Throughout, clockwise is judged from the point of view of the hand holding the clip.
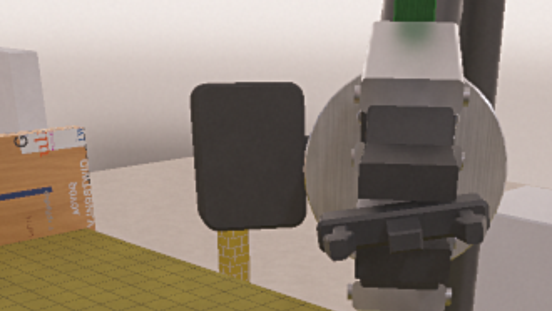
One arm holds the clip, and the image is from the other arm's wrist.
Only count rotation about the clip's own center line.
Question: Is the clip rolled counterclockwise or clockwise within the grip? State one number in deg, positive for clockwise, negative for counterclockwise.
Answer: 9.0
